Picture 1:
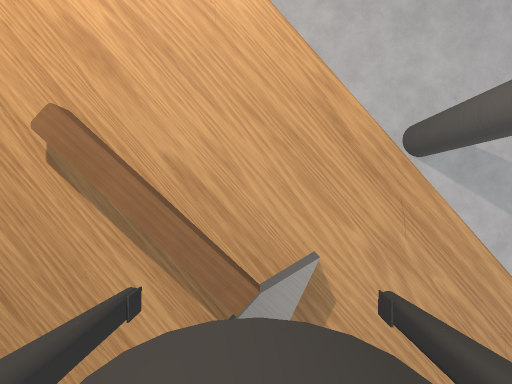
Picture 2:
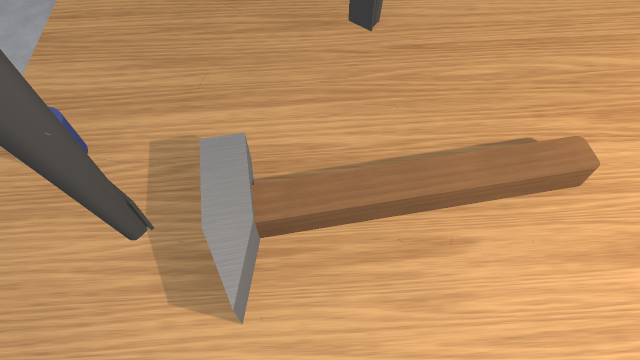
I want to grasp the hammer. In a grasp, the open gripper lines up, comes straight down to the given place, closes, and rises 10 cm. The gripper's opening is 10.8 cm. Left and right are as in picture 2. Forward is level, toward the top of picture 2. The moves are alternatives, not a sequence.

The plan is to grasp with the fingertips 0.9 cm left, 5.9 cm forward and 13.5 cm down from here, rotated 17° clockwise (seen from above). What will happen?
A finger hits the hammer on the way in.

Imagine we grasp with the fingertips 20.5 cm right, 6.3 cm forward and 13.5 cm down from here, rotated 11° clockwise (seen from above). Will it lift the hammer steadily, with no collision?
No

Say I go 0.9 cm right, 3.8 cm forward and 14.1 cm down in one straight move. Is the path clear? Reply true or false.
false

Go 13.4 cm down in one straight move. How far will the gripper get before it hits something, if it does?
About 12.9 cm
